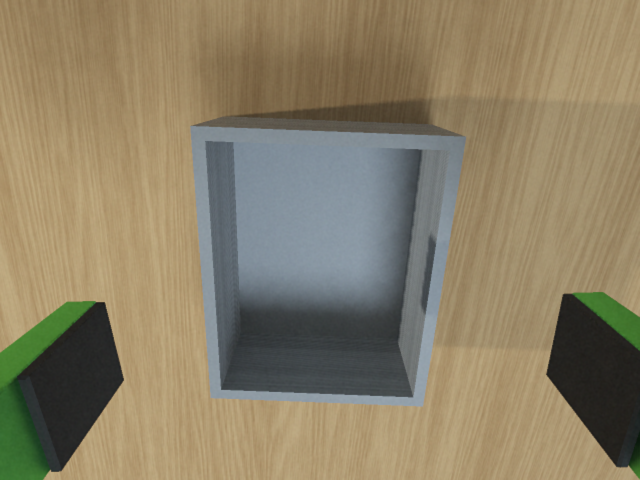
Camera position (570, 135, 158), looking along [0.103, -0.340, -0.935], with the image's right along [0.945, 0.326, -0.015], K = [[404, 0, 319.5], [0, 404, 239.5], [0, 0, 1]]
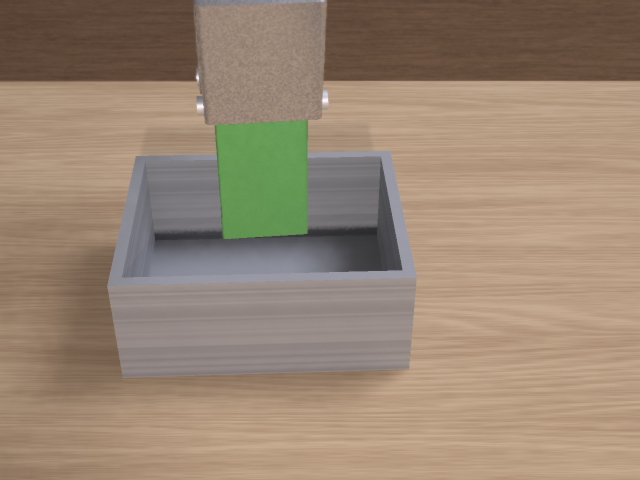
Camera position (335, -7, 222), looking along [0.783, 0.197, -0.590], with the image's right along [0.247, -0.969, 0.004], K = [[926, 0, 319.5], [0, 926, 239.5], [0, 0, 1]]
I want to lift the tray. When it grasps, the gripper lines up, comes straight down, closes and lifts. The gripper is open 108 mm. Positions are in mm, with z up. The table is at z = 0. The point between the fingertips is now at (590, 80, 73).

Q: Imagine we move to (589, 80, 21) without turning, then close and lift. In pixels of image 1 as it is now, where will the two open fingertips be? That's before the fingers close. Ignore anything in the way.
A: (180, 258) and (474, 252)

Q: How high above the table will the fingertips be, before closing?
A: 21 mm

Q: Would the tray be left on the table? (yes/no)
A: no

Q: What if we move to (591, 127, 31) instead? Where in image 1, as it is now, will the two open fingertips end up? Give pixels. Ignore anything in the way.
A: (206, 140) and (562, 130)
